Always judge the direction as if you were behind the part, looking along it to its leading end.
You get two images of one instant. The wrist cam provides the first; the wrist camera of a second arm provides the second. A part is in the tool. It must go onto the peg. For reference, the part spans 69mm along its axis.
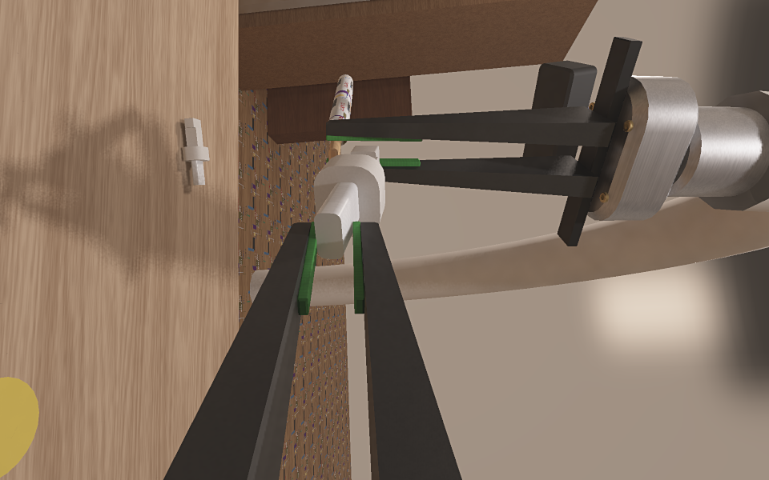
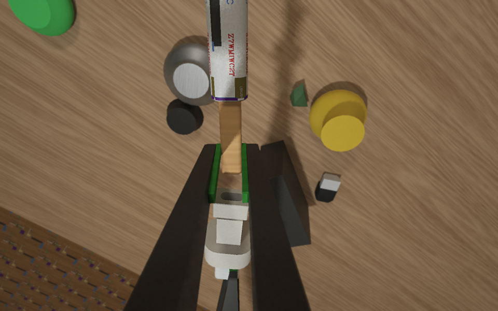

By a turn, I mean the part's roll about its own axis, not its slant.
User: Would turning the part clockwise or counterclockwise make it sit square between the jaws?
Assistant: clockwise
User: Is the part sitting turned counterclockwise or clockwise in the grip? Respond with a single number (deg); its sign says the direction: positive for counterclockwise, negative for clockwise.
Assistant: +3
